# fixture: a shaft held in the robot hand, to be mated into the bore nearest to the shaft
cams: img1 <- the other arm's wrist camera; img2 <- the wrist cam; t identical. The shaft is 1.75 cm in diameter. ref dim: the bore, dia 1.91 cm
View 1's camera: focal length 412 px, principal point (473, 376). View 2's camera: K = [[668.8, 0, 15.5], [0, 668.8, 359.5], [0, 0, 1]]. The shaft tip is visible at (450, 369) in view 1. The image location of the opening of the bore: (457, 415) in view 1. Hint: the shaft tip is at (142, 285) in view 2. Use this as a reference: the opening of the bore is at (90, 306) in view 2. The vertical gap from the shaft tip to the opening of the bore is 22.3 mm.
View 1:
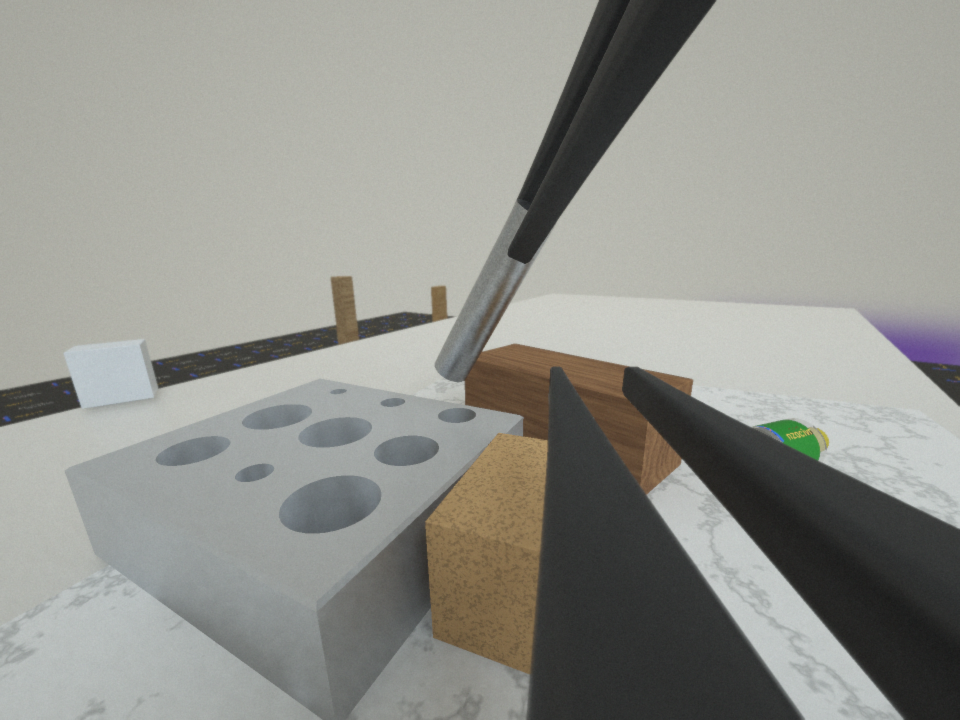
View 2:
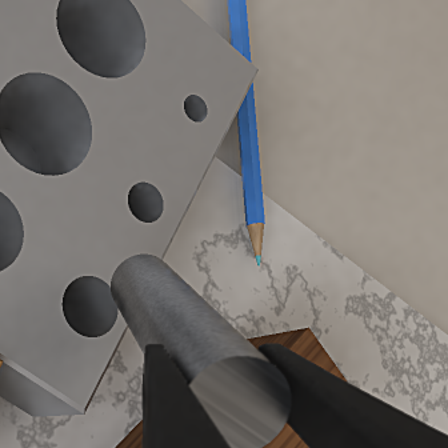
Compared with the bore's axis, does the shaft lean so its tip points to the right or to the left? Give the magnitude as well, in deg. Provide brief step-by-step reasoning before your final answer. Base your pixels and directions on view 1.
Tip at (450, 369)
50 mm back along its center line: (497, 284)
If it were straight, that would be at (446, 264)
The difference has a component of 48.2 px to the right
At about 2.27 px/mm, that's 48.2 / 2.27 = 21.2 mm
Its rear end leans asin(21.2 / 50) = 25° that way, so its tip points to the left
Answer: 25 degrees left
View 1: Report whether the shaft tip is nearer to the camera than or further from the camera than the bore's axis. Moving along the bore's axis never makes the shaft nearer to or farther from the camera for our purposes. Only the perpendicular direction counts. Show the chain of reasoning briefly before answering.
View 1: tip at (450, 369), bore at (457, 415)
View 2: tip at (142, 285), bore at (90, 306)
Let g be the gap along the axis, d the offset away from view 1's camera, and s the offset to the right in view 1
s ≈ -2.2 mm
In view 1 it looks 22.3 mm out along the axis: 0.92 g + 0.39 d = 22.3
In view 2 it looks 15.2 mm out along the axis: 0.49 g + 0.82 d - 0.3 s = 15.2
Solving: g = 22.4 mm, d = 4.3 mm
Answer: further
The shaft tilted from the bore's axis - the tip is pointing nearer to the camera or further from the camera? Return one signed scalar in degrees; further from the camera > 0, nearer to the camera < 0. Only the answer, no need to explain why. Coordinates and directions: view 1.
22
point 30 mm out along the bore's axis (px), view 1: (454, 356)
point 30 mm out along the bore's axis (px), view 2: (143, 286)
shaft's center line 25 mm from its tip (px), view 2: (160, 309)
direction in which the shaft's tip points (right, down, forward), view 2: [0.00, -0.34, 0.94]
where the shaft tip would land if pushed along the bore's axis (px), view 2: (103, 300)
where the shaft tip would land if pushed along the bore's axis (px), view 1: (452, 411)
